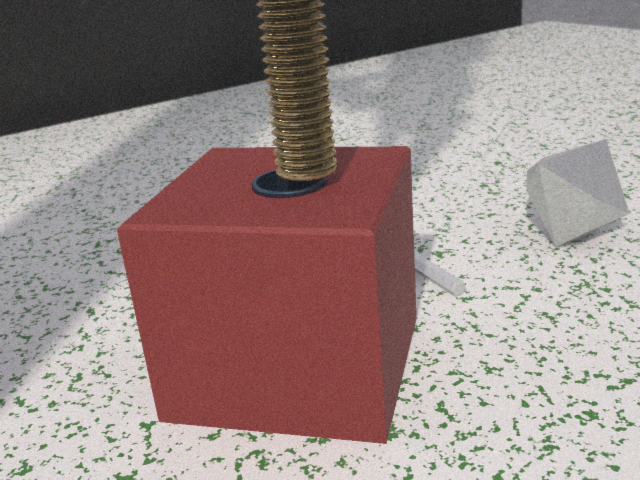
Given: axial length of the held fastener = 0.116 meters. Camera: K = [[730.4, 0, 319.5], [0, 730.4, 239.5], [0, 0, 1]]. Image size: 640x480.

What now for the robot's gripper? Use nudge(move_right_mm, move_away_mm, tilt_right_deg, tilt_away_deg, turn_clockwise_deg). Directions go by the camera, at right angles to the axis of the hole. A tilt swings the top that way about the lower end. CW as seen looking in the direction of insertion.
nudge(-5.9, 2.3, 0, 0, 0)
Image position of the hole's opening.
(289, 179)
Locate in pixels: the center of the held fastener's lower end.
(306, 171)
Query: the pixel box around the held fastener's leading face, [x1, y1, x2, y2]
[278, 162, 334, 181]
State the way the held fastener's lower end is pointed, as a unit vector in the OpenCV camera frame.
[0.08, 0.91, 0.41]
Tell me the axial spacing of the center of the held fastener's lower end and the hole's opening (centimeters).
0.29
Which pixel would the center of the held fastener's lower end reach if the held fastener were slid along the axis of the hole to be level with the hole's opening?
(307, 179)
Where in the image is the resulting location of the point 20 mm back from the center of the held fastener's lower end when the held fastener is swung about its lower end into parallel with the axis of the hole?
(300, 110)
